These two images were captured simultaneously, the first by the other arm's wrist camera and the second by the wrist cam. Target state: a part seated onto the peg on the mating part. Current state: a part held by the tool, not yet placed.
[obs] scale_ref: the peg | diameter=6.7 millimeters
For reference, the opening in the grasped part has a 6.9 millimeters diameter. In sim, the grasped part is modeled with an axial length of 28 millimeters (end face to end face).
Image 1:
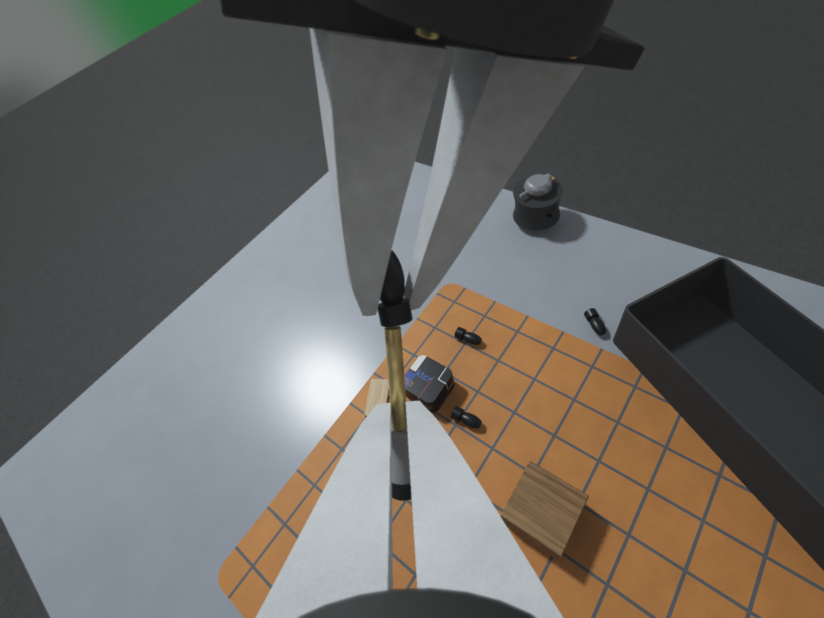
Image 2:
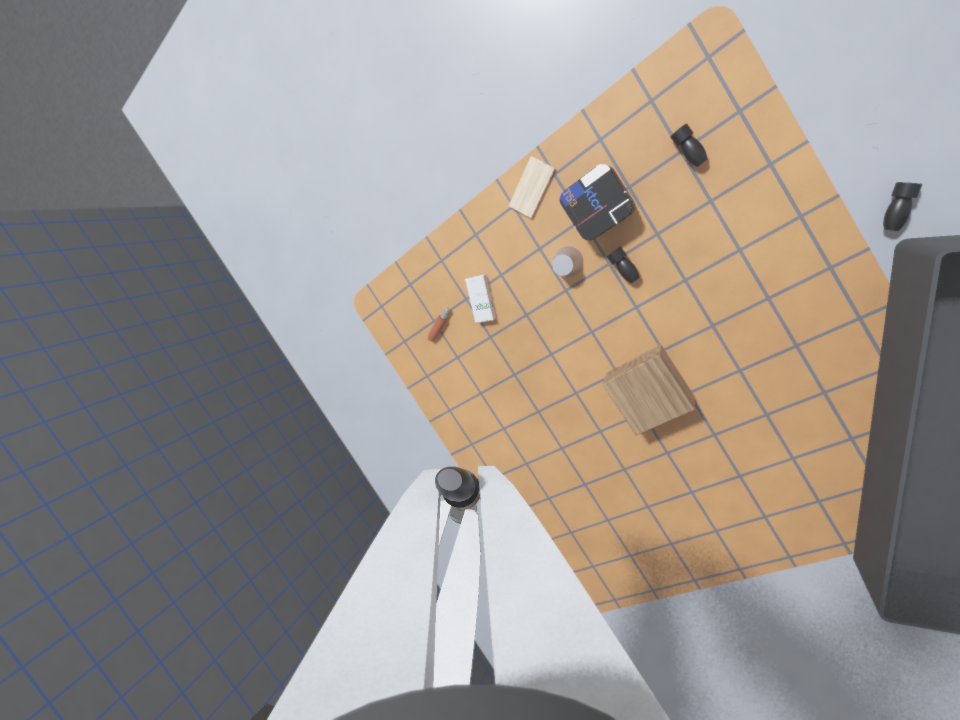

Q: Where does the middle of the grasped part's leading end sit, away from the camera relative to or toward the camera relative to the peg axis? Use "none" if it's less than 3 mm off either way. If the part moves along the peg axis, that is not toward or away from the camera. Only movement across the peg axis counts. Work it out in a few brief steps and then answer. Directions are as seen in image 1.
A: Leading end at (396, 322), peg at (392, 326)
Gap along the axis ≈ 1.4 mm
Pushed straight on, it lands at (397, 325)
Its miss has a component of 0.3 px away from the camera
Scale that way ≈ 0.51 px/mm
Offset = 0.3 / 0.51 = 0.6 mm
Answer: none

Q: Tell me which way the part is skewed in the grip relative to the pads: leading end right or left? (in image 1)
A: right

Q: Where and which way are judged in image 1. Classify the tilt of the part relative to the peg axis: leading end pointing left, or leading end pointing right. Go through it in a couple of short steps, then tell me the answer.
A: Leading end at (396, 322)
20 mm back along its center line: (387, 273)
If it were straight, that would be at (393, 272)
The difference has a component of 6.1 px left
At about 2.57 px/mm, that's 6.1 / 2.57 = 2.4 mm
Its back end leans asin(2.4 / 20) = 7° that way, so its leading end points right
Answer: right

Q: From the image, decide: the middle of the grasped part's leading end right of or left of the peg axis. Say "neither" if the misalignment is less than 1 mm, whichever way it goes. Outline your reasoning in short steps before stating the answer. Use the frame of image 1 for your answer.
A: Leading end at (396, 322), peg at (392, 326)
Gap along the axis ≈ 1.4 mm
Pushed straight on, it lands at (397, 325)
Its miss has a component of 4.6 px right
Scale that way ≈ 2.51 px/mm
Offset = 4.6 / 2.51 = 1.8 mm
Answer: right

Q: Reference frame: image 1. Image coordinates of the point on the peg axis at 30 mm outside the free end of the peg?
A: (386, 250)

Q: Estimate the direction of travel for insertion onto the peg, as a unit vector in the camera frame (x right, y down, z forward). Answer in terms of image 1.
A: [0.06, 0.98, 0.16]

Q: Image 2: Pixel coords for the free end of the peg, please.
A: (458, 491)

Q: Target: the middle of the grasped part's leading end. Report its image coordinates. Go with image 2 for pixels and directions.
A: (463, 490)

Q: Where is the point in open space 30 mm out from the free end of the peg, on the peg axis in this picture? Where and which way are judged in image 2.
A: (455, 479)

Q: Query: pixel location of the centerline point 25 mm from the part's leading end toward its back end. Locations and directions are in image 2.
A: (451, 481)

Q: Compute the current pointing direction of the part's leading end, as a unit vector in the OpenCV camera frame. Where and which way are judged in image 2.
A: [0.12, 0.37, 0.92]

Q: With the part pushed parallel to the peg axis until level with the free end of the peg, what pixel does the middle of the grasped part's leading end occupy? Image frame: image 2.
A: (463, 491)
